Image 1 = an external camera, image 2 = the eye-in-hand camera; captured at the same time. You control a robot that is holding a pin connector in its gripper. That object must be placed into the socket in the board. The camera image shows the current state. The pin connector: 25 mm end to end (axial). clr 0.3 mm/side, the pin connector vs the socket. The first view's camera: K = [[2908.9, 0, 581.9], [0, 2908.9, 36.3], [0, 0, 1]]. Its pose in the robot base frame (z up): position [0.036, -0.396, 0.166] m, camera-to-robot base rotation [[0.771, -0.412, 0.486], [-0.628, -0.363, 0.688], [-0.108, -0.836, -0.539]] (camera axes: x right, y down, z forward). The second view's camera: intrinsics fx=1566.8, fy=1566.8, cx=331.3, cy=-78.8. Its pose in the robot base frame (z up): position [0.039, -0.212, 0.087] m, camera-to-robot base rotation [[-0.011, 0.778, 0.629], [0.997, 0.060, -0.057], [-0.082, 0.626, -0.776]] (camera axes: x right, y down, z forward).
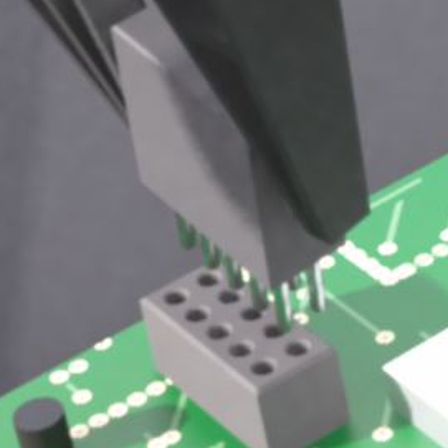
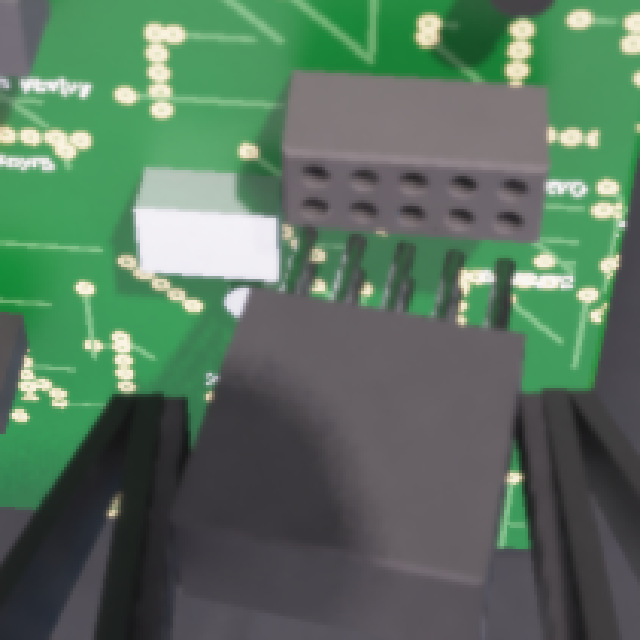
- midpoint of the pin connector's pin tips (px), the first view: (252, 274)
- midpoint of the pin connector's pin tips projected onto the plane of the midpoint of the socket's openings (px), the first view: (260, 309)
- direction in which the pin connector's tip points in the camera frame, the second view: [0.23, -0.58, 0.78]

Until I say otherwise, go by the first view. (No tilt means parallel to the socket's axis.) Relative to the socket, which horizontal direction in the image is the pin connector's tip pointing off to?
Left

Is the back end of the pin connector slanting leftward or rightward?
It slants rightward.

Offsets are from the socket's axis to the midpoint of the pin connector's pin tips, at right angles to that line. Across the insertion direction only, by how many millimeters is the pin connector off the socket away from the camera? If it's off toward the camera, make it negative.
+1 mm

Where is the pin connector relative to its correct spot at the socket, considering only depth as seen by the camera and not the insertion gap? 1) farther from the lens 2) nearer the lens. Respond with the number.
1

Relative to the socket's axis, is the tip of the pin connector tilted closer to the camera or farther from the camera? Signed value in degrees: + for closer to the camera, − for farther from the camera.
-8.5

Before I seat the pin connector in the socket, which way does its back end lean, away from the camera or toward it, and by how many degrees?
Toward the camera, by 8.5 degrees.
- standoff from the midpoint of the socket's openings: 4 mm
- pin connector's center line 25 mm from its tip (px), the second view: (325, 587)

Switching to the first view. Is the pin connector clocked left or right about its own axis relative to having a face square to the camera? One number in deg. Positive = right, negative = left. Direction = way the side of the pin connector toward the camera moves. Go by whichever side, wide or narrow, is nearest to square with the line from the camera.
30.3
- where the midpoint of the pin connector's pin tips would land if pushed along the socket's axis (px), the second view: (408, 222)
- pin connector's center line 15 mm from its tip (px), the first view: (231, 147)
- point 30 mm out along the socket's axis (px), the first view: (172, 33)
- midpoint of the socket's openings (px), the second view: (412, 200)

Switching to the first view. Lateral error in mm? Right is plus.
2 mm
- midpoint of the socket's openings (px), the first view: (235, 321)
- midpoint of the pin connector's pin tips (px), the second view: (406, 264)

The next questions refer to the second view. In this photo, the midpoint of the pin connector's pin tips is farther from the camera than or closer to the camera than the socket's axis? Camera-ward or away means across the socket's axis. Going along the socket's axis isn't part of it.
farther

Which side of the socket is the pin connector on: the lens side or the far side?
the far side
